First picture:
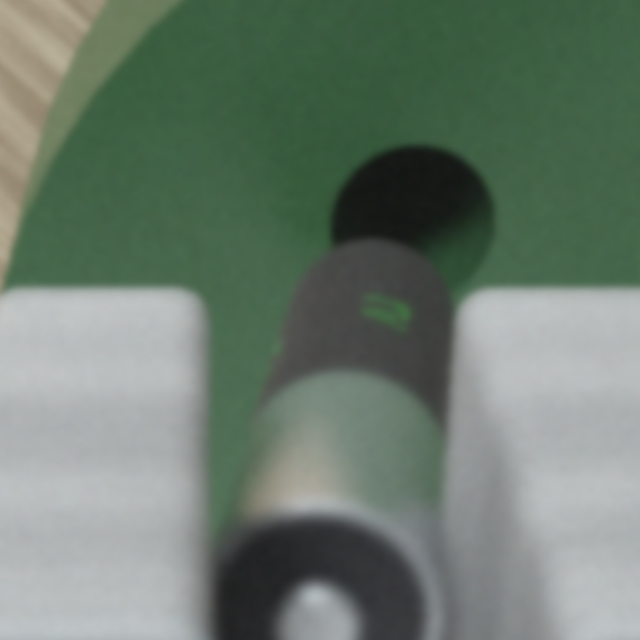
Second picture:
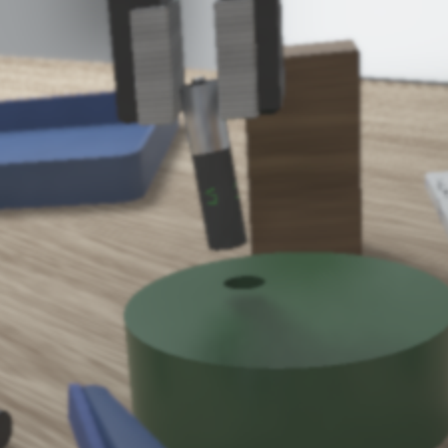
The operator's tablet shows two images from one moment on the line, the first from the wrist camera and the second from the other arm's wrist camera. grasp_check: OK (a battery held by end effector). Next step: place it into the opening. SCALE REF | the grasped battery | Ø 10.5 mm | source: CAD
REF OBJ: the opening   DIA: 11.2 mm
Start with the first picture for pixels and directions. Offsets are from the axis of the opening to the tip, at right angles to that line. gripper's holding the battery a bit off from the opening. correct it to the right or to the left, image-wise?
to the right
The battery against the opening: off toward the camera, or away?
away
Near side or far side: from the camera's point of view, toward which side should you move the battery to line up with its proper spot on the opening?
Near side
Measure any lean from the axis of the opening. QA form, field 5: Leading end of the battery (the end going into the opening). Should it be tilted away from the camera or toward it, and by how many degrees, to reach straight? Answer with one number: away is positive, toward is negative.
-7°
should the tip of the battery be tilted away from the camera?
no
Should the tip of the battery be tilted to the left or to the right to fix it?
The tip should be tilted to the left.
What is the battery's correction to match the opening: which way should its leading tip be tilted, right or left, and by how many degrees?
Left, 6 degrees
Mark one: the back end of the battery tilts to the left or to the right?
left
